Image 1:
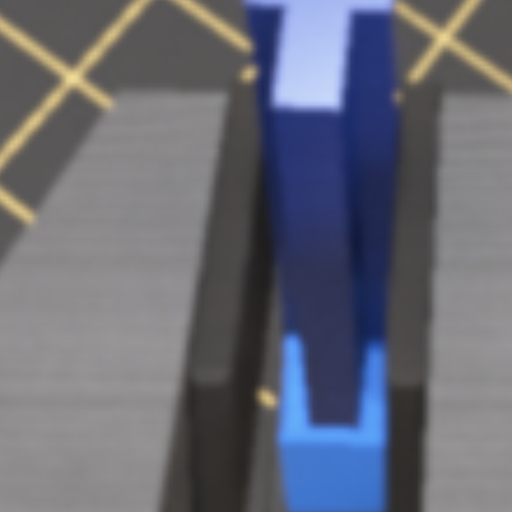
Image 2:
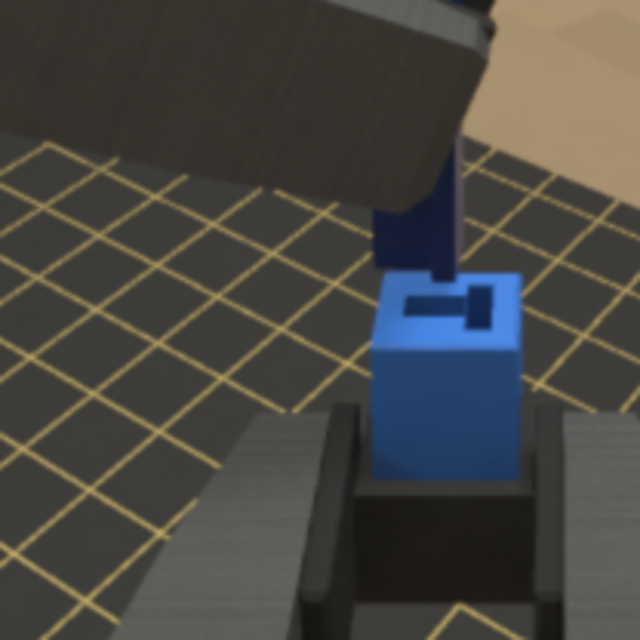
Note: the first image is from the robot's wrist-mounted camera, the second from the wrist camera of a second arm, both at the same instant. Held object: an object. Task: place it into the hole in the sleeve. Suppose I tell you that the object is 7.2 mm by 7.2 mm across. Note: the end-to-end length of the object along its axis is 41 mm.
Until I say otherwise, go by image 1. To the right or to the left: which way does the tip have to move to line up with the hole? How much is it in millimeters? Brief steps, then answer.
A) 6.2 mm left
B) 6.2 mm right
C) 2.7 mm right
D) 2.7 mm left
Tip at (340, 366), hole at (383, 339)
Gap along the axis ≈ 2.9 mm
Pushed straight in, it lands at (342, 384)
Its miss has a component of 44.4 px to the left
Scale that way ≈ 16.3 px/mm
Offset = 44.4 / 16.3 = 2.7 mm
Answer: C
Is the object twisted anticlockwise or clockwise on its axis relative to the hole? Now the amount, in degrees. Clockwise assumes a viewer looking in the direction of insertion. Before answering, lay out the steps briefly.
Across its tip, its midline runs from (281, 363) to (400, 369)
Matched to the hole, that would run from (280, 365) to (400, 367)
So it's rolled about 3° clockwise
Answer: clockwise, 3°
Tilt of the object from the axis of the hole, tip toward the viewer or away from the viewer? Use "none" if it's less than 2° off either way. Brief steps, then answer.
If it were straight, the object would be seen about 21° from end-on
It's seen about 21° from end-on
Its rear end leans 21 - 21 = 0°
Answer: none
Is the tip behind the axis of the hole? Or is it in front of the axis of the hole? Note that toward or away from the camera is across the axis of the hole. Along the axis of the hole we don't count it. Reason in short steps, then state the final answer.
Image 1: tip at (340, 366), hole at (383, 339)
Image 2: tip at (418, 261), hole at (448, 306)
Let g be the gap along the axis, d the offset away from image 1's camera, and s the offset to the right in image 1
s ≈ -2.7 mm
In image 1 it looks -1.3 mm out along the axis: 0.36 g + 0.93 d + 0.02 s = -1.3
In image 2 it looks 3.8 mm out along the axis: 0.86 g + 0.03 d - 0.5 s = 3.8
Solving: g = 2.9 mm, d = -2.5 mm
Answer: in front
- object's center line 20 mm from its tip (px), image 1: (329, 224)
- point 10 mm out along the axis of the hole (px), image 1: (380, 272)
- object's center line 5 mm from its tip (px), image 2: (417, 208)
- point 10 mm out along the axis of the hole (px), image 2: (447, 198)
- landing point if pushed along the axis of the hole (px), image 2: (418, 291)
